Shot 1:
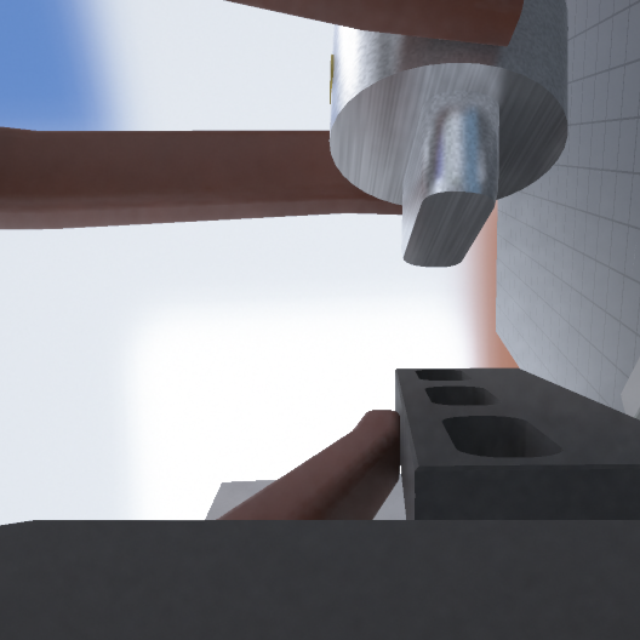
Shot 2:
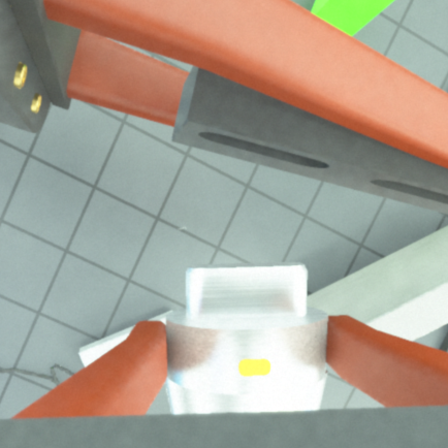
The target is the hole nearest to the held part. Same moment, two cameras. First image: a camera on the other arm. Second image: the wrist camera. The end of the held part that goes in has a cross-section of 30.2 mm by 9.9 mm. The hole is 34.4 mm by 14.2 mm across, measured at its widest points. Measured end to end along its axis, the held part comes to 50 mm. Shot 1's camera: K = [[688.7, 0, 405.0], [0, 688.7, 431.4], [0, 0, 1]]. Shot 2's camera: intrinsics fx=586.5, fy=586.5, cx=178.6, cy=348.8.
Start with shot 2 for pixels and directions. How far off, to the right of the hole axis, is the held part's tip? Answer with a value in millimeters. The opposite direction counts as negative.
3
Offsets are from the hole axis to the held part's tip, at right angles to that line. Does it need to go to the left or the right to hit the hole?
left
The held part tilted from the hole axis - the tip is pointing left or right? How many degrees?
left, 14.2°
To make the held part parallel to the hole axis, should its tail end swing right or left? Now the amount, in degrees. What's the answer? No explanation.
left, 14.2°
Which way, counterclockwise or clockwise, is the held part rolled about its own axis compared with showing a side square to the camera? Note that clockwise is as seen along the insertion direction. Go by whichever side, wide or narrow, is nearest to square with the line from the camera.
clockwise
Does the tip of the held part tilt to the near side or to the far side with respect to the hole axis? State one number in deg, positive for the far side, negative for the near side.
-5.3
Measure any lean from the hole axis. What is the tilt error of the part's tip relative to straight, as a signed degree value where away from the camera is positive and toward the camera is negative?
-5.3°
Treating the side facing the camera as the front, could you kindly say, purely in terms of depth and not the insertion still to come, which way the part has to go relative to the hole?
Toward the back
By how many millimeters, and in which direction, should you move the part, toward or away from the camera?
7 mm away from the camera
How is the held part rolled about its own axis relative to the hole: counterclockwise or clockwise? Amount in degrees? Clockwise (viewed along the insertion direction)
counterclockwise, 4.7°
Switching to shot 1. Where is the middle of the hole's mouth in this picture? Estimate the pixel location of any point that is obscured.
[495, 433]
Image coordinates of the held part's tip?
[444, 234]
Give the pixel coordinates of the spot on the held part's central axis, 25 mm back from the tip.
[447, 68]
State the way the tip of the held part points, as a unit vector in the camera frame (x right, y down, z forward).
[-0.02, 1.00, -0.09]
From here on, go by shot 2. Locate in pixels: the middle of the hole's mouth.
[264, 150]
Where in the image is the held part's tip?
[245, 265]
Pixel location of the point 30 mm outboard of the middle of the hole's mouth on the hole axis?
[234, 267]
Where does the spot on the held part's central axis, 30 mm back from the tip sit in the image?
[245, 379]
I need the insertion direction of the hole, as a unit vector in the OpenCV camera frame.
[0.23, -0.95, -0.19]
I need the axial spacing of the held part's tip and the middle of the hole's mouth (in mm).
29 mm
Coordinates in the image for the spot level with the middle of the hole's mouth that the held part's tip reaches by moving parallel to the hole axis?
[275, 148]
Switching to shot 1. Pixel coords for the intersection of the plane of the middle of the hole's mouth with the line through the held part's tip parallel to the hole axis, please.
[442, 432]
